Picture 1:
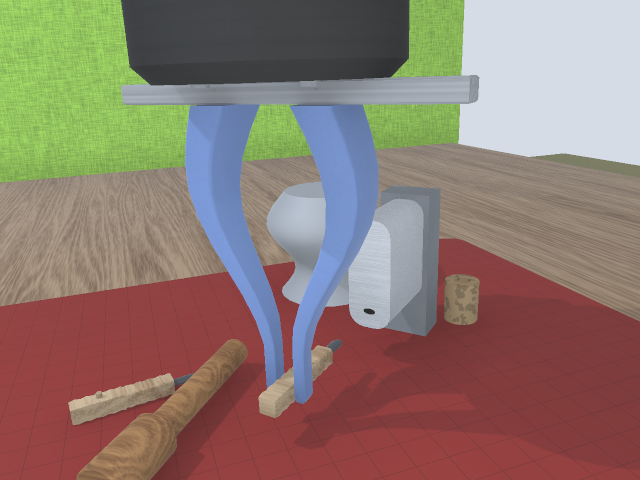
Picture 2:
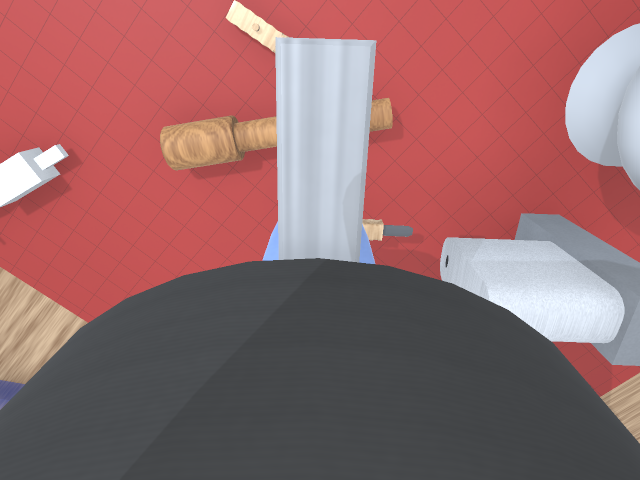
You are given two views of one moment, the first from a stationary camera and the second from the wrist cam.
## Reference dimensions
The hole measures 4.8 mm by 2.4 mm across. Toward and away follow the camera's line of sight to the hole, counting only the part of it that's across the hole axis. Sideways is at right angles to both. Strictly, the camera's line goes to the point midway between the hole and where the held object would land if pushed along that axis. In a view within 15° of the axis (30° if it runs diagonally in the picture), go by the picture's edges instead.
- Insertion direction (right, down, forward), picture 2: [1.00, 0.04, 0.00]
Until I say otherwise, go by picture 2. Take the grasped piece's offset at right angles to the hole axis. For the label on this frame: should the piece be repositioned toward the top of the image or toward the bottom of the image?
Bottom
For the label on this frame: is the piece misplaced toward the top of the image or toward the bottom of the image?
Top
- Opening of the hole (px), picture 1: [369, 311]
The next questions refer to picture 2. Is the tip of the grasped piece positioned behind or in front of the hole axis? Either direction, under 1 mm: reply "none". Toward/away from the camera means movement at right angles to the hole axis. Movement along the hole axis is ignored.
Behind
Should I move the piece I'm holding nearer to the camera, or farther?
I should move it nearer.
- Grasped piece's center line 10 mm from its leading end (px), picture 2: [385, 230]
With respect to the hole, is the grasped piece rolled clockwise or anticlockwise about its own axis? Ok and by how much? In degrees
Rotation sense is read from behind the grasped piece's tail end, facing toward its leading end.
0°
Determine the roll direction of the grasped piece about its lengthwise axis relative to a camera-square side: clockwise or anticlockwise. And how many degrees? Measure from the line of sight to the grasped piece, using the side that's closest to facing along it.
Hard to tell from this view: probably between 54° clockwise and 14° clockwise. I'd look again from closer, or from another side.
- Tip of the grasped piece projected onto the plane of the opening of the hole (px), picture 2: [443, 232]
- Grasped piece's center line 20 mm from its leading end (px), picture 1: [311, 366]
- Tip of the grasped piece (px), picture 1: [339, 341]
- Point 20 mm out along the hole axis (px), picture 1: [345, 333]
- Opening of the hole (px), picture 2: [446, 261]
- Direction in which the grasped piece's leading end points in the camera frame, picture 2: [1.00, 0.05, 0.00]
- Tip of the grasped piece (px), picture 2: [412, 231]
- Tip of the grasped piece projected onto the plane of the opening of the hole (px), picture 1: [352, 328]
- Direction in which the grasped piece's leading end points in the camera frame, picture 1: [0.50, -0.28, 0.82]
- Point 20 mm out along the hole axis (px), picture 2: [390, 259]
